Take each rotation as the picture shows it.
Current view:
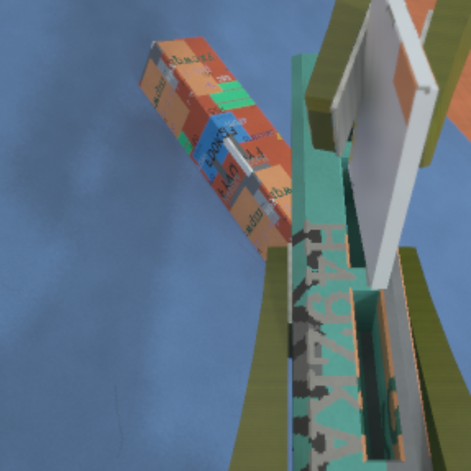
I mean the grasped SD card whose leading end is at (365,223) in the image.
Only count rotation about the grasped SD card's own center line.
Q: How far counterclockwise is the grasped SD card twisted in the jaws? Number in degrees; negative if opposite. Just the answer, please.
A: 23.3

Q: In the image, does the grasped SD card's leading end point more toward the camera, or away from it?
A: away

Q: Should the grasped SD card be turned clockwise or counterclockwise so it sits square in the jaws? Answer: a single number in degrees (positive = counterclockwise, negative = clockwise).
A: -23.3
